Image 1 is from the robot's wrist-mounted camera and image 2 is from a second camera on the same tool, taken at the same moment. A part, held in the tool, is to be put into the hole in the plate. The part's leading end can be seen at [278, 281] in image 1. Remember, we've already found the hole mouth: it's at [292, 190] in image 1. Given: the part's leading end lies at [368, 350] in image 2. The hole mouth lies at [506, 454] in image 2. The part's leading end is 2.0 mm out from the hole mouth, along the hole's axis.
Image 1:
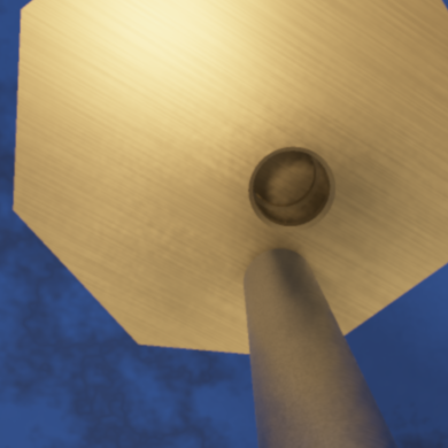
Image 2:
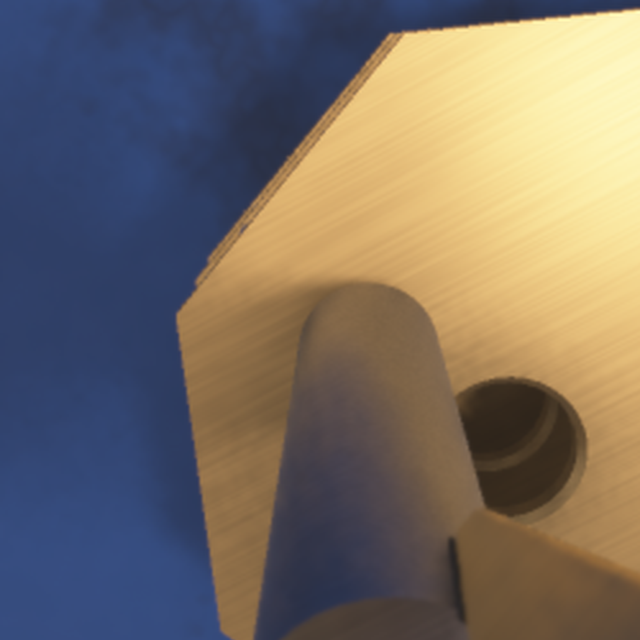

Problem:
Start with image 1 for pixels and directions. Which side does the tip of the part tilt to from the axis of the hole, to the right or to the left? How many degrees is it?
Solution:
1 deg left
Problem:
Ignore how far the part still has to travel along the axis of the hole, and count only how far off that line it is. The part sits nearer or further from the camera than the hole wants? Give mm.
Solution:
Further, 31.1 mm.
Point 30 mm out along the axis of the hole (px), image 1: [306, 214]
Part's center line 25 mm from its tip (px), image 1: [288, 317]
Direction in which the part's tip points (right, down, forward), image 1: [-0.09, -0.19, 0.98]
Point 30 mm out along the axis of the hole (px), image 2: [536, 528]
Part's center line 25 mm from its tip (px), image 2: [371, 400]
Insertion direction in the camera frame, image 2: [-0.02, -0.22, 0.98]
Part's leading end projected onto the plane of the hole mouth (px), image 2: [368, 347]
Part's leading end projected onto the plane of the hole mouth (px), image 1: [278, 279]
